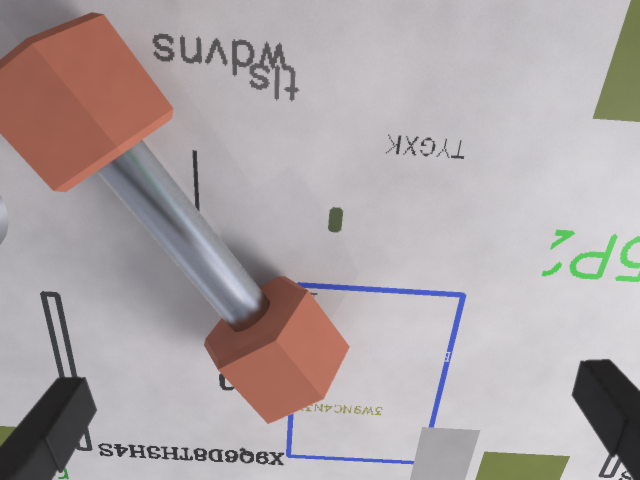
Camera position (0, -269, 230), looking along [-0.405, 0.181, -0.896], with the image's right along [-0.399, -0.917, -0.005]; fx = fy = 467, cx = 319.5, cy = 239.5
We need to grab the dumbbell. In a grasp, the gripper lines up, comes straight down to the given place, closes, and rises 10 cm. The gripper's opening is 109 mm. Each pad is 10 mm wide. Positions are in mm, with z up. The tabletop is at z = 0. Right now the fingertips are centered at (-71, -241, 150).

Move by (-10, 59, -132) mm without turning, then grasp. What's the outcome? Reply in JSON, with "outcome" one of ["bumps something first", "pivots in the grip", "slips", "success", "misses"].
{"outcome": "pivots in the grip"}
